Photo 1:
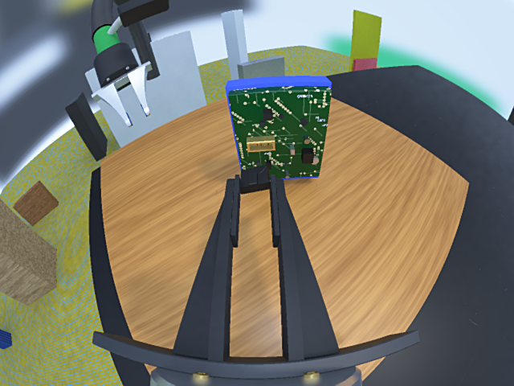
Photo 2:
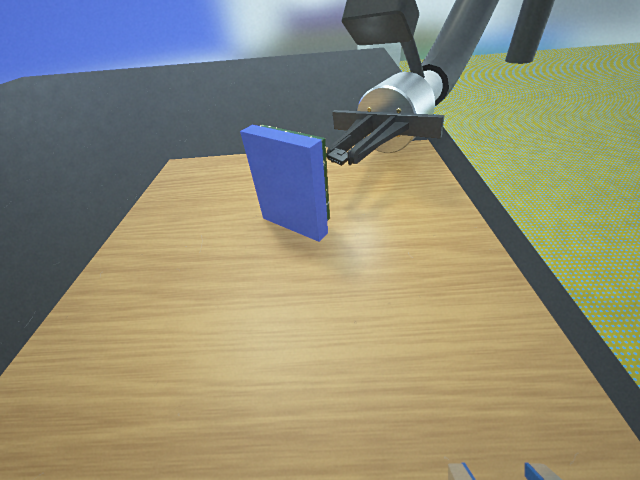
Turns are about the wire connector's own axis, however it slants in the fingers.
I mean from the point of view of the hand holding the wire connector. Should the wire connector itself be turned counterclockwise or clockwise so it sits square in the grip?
clockwise
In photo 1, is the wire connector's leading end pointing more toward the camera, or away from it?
away
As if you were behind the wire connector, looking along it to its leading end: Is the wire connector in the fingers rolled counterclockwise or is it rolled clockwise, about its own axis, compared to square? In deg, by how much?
counterclockwise, 16°
